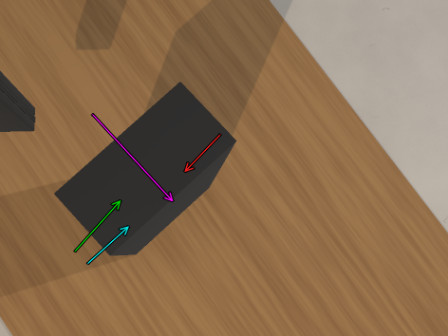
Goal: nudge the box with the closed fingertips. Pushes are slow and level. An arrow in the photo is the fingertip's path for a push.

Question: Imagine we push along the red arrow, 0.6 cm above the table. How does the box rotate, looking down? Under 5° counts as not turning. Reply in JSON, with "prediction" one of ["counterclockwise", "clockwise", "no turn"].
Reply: {"prediction": "no turn"}
